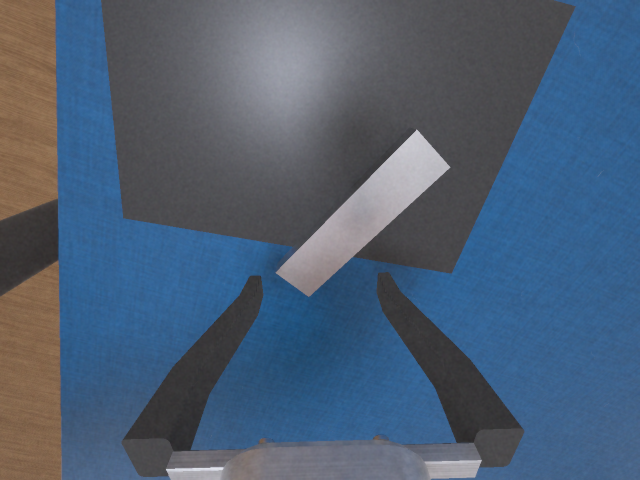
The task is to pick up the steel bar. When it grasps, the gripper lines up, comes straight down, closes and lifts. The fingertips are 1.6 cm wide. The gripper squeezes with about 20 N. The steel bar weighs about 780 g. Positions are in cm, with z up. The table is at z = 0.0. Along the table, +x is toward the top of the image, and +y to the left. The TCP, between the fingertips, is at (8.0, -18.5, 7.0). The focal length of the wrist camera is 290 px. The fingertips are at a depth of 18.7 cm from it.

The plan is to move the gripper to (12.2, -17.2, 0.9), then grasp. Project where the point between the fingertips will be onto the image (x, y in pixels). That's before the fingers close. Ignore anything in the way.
(302, 193)

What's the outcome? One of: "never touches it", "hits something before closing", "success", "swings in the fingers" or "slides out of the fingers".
hits something before closing
